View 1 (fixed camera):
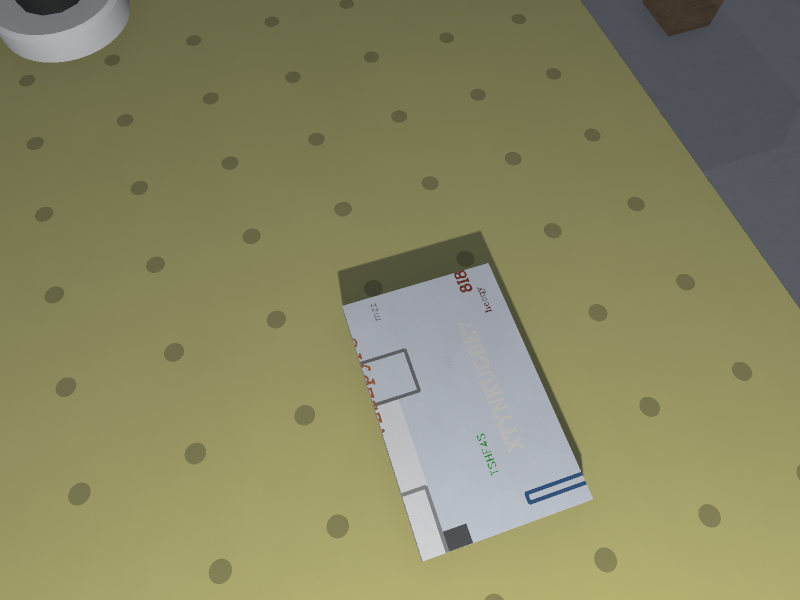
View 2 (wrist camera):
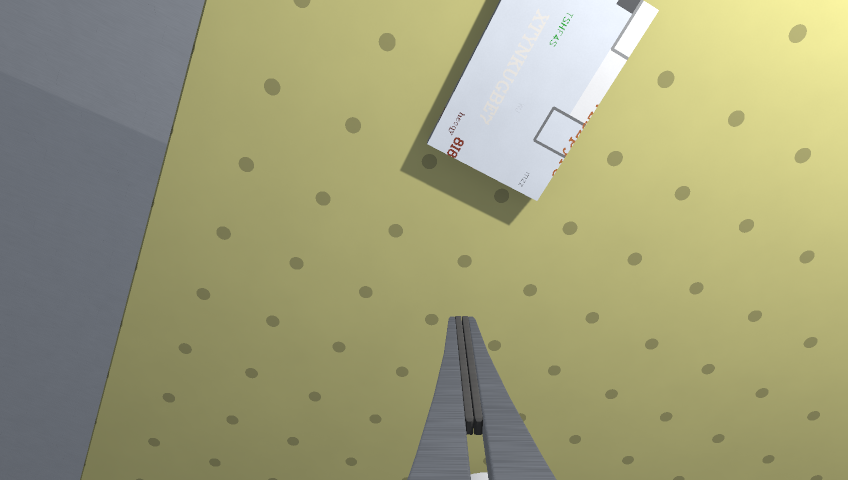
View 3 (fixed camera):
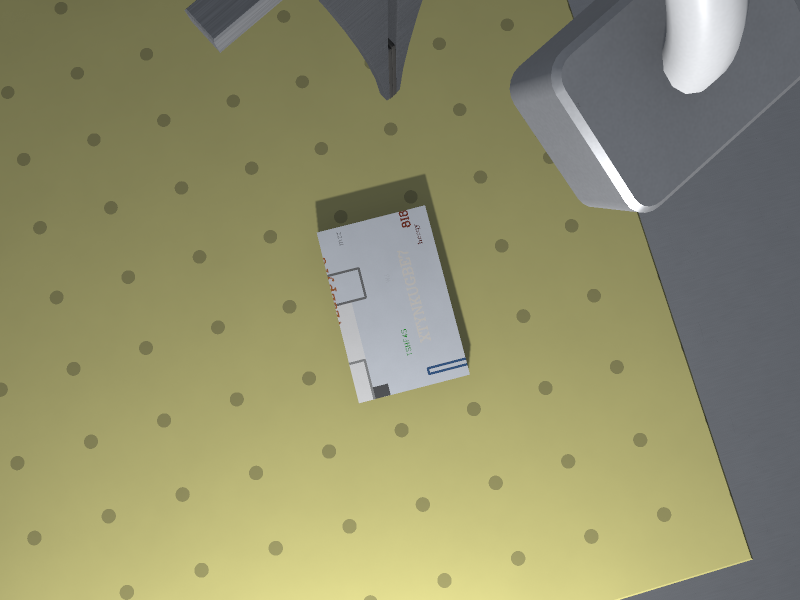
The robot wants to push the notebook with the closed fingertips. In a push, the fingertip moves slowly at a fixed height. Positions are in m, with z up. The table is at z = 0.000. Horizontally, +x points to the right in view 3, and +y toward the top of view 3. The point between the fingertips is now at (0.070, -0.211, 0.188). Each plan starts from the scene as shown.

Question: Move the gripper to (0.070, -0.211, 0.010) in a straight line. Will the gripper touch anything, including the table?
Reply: No.

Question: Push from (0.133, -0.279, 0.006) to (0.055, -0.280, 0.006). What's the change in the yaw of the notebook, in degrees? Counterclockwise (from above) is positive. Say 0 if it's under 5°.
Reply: 27

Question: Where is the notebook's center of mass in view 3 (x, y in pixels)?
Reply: (392, 303)
